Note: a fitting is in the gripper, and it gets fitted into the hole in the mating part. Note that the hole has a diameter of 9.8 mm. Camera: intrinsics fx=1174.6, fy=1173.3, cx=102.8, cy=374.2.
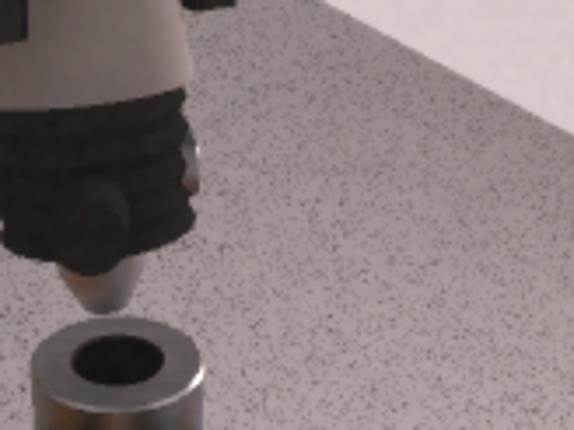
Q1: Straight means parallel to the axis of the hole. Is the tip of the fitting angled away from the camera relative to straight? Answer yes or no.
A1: no

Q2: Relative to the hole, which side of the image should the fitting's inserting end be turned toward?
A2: Left

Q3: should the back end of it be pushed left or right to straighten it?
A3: right

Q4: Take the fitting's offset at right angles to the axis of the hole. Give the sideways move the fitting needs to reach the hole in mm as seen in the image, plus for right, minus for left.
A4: +1.1 mm

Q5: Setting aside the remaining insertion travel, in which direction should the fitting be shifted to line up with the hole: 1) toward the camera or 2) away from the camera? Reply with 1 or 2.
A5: 1

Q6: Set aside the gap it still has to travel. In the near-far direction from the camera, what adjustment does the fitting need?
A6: Move it nearer the camera.

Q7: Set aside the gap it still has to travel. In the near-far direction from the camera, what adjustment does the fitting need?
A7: Move it nearer the camera.
